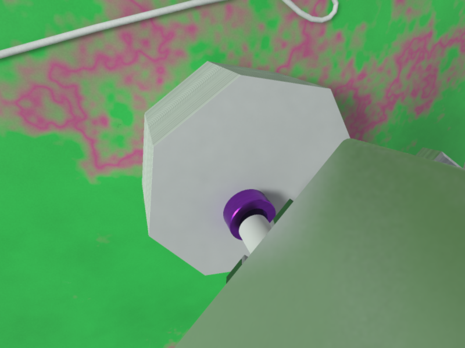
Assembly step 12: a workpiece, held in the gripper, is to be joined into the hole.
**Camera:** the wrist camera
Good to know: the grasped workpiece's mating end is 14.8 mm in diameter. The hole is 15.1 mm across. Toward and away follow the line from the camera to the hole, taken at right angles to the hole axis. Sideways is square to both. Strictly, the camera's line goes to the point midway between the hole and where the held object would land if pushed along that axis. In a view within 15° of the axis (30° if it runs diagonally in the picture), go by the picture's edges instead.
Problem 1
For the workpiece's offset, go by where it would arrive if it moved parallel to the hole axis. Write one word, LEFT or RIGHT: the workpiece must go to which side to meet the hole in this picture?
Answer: RIGHT
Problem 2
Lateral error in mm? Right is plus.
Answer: -1.7 mm
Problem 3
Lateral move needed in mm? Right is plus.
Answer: 1.7 mm
